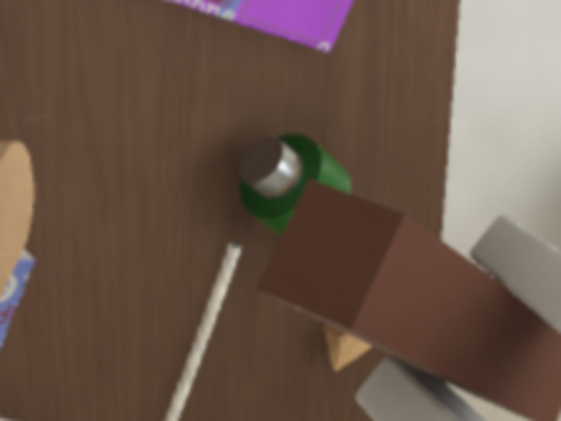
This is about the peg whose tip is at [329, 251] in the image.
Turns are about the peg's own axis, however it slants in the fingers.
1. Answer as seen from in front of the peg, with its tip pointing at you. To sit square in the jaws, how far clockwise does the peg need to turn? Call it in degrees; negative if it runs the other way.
17
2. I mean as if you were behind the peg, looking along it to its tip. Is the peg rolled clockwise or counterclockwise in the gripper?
clockwise
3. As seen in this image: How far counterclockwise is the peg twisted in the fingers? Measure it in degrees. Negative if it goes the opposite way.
17
